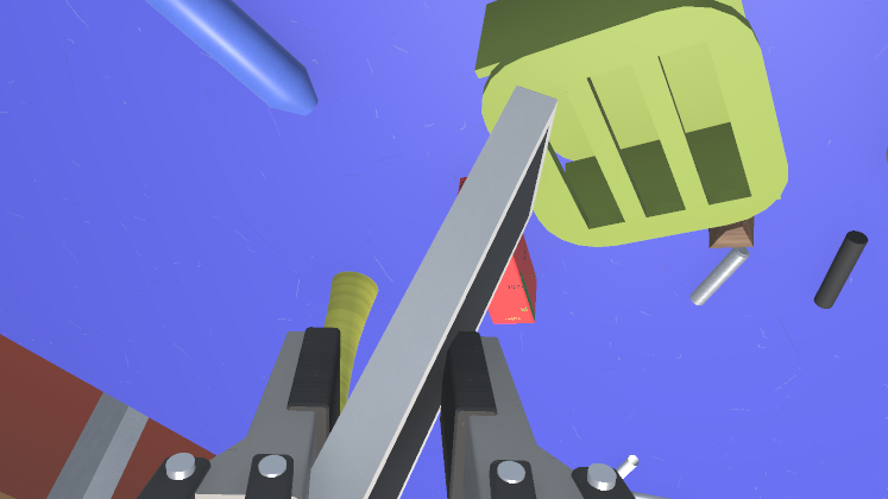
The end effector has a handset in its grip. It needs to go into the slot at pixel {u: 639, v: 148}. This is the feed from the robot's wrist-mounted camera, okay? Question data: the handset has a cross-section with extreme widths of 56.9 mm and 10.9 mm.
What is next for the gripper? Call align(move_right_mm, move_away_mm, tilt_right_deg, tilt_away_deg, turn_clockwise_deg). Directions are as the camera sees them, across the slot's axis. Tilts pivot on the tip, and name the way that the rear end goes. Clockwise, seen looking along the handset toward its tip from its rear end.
align(31.3, 7.6, 19, -10, -30)
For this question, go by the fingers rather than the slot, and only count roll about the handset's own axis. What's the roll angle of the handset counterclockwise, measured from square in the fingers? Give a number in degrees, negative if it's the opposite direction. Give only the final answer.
5
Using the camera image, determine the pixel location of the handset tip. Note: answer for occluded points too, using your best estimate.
(526, 155)
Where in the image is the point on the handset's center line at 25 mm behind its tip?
(491, 225)
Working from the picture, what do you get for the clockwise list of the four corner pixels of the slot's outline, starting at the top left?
(586, 77), (631, 64), (686, 209), (646, 217)
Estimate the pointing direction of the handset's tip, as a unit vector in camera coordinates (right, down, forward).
[0.46, -0.77, 0.45]
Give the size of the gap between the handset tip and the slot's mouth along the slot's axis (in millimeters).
10.5
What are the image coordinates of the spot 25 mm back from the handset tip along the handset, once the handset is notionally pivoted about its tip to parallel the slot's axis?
(520, 220)
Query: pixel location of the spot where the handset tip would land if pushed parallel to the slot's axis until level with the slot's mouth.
(527, 131)
